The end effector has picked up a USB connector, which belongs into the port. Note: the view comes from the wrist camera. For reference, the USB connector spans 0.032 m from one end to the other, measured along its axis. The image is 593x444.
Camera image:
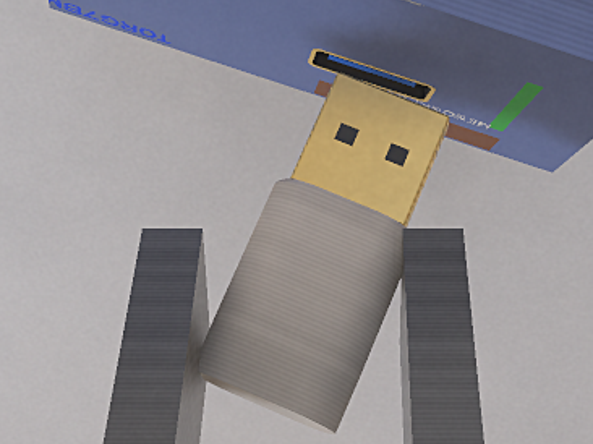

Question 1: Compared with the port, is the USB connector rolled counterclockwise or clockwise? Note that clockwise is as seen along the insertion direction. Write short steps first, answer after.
Across its leading end, its midline runs from (337, 77) to (449, 122)
Matched to the port, that would run from (338, 75) to (448, 124)
So it's rolled about 8° counterclockwise
Answer: counterclockwise
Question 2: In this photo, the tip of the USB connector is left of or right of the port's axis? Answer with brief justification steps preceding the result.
Leading end at (393, 100), port at (371, 75)
Gap along the axis ≈ 3.9 mm
Pushed straight in, it lands at (404, 64)
Its miss has a component of 28.3 px right
Scale that way ≈ 9.76 px/mm
Offset = 28.3 / 9.76 = 2.9 mm
Answer: right
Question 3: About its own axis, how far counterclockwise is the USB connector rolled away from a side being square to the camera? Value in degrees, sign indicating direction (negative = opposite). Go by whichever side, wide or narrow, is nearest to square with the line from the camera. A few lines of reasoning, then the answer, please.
Across its leading end, its midline runs from (337, 77) to (449, 122)
Square to the camera, that would run from (338, 76) to (448, 124)
So it's rolled about 5° counterclockwise
Answer: 5
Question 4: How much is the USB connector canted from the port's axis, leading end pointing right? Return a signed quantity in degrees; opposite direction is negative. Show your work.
Leading end at (393, 100)
30 mm back along its center line: (271, 382)
If it were straight, that would be at (305, 394)
The difference has a component of 35.7 px left
At about 10.76 px/mm, that's 35.7 / 10.76 = 3.3 mm
Its back end leans asin(3.3 / 30) = 6° that way, so its leading end points right
Answer: 6
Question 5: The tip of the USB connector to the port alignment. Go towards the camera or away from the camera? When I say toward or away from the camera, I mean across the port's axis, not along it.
away
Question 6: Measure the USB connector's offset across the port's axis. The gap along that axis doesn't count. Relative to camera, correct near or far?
Far
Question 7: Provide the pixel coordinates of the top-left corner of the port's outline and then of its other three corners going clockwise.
(317, 49), (432, 87), (423, 100), (311, 63)
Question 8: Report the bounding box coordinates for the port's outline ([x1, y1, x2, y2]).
[311, 49, 432, 100]
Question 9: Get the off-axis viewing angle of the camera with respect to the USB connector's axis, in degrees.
73
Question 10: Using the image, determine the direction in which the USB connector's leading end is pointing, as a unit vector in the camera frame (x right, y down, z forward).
[0.39, -0.87, 0.31]
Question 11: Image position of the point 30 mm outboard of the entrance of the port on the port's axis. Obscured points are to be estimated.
(285, 353)
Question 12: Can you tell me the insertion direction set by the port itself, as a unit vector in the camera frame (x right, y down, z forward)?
[0.28, -0.90, 0.33]
